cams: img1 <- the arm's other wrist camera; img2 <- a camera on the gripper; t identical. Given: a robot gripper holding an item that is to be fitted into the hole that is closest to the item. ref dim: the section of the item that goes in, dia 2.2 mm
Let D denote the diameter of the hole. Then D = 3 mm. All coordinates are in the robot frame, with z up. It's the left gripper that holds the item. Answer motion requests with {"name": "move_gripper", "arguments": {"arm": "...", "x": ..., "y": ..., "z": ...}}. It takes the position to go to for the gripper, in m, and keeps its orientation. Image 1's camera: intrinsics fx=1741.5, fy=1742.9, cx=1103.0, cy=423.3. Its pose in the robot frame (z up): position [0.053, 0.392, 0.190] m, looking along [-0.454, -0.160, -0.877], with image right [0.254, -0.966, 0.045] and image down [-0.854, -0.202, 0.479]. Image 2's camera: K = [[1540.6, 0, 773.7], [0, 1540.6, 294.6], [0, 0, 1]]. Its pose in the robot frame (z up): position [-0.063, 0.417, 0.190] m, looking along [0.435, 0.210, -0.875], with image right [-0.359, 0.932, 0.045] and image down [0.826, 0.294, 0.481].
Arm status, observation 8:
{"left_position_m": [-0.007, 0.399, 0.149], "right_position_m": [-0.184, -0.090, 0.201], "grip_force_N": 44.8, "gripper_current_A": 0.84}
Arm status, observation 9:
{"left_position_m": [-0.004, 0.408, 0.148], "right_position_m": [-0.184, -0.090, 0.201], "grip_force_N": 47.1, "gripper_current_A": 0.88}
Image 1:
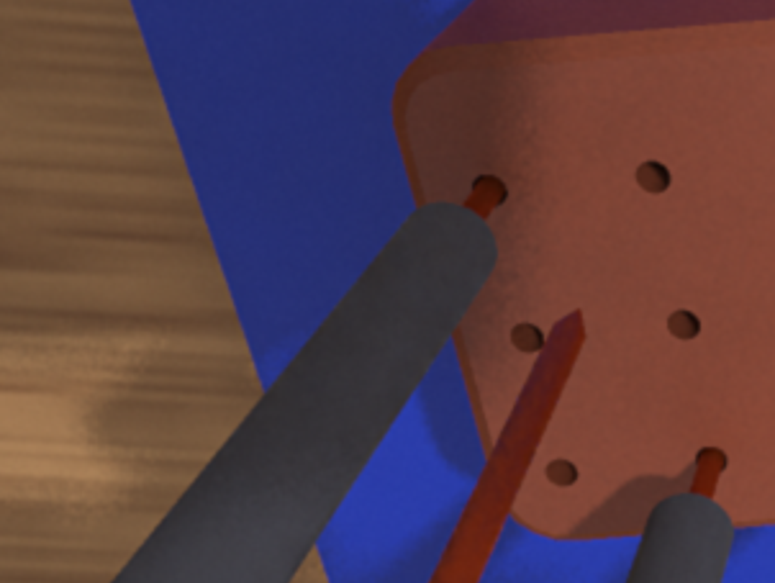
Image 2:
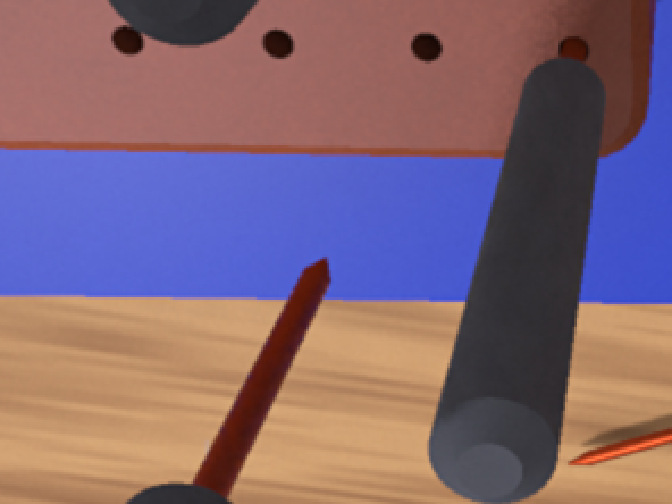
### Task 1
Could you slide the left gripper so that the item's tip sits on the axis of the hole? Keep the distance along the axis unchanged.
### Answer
{"name": "move_gripper", "arguments": {"arm": "left", "x": -0.009, "y": 0.409, "z": 0.148}}
